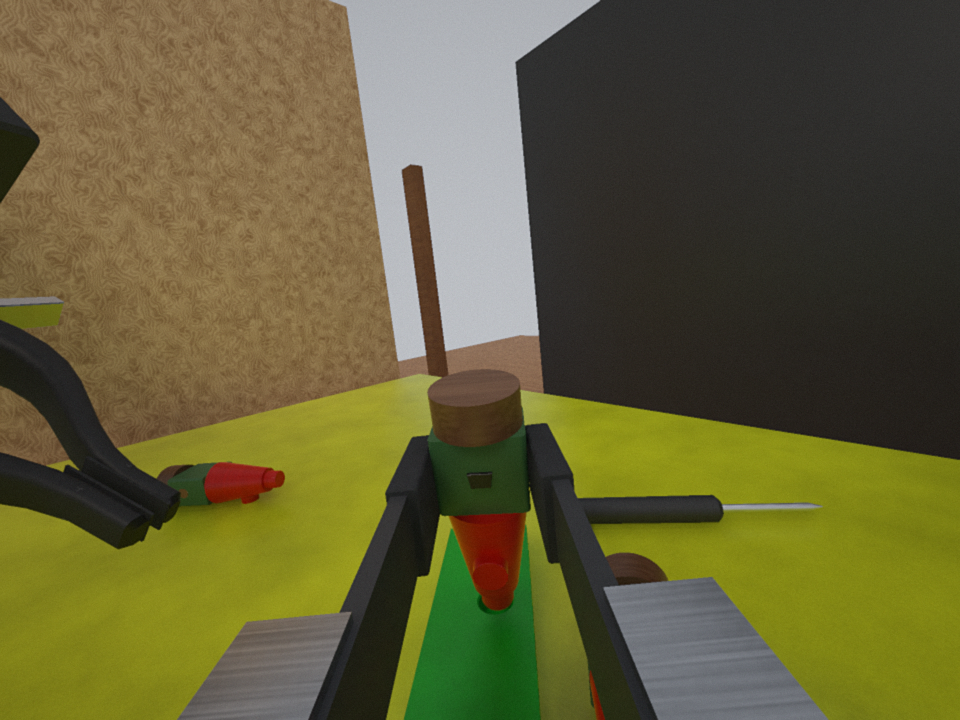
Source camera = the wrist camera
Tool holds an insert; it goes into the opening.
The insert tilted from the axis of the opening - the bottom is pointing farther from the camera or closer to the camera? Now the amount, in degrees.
Farther, 10°

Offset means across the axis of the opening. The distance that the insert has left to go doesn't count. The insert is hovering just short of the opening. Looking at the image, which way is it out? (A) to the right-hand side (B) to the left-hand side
A

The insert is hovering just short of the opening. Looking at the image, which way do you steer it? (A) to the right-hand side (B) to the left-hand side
B

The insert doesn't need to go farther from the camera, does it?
Yes, it does.

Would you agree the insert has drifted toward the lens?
Yes
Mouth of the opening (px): (495, 599)
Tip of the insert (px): (497, 596)
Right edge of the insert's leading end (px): (512, 594)
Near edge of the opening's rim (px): (497, 613)
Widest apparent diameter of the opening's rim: 34 px
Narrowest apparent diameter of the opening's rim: 25 px
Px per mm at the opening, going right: 3.0
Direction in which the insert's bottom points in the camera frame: [0.10, 0.94, 0.33]
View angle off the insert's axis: 41°

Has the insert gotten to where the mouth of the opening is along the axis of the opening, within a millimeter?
No
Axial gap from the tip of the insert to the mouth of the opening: 5.7 mm
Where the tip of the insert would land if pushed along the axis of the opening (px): (499, 612)
